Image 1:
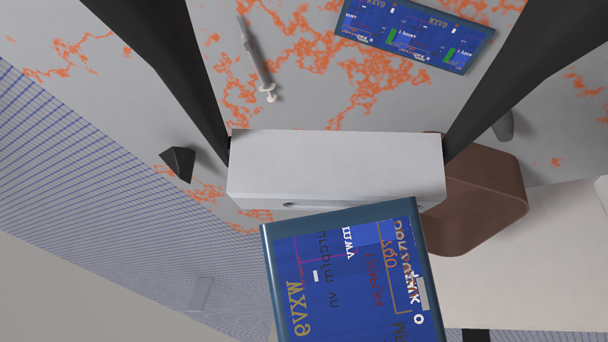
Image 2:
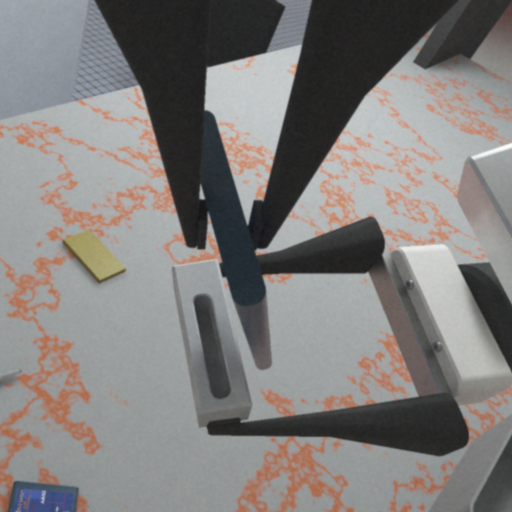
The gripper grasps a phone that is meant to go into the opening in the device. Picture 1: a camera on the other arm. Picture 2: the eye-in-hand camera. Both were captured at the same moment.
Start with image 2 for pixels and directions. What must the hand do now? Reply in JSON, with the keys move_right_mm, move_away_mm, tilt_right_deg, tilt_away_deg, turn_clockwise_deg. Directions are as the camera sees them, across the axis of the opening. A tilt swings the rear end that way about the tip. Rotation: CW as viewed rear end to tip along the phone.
{"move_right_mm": -15.1, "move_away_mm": -13.1, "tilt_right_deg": 6, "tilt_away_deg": 15, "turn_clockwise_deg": 2}

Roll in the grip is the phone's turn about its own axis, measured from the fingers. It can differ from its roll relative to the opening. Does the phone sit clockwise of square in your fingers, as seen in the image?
No
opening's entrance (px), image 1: (352, 206)
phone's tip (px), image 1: (336, 210)
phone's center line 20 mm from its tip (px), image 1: (349, 278)
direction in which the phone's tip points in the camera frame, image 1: [-0.18, -0.98, 0.11]
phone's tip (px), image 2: (250, 316)
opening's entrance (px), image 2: (211, 343)
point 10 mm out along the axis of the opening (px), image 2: (211, 334)
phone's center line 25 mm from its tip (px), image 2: (247, 303)
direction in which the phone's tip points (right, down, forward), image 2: [0.18, 0.29, 0.94]
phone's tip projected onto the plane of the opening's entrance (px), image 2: (249, 321)
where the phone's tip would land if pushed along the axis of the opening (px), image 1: (336, 194)

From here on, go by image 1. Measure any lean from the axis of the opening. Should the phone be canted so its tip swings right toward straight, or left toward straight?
Right

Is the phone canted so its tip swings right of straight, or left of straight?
Left

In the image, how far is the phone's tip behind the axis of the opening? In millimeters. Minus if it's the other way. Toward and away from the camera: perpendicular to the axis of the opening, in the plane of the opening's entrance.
-19.3

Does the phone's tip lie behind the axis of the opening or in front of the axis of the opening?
in front

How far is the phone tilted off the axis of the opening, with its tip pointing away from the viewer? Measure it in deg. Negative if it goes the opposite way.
-12

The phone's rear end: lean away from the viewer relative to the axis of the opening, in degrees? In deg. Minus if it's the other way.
12
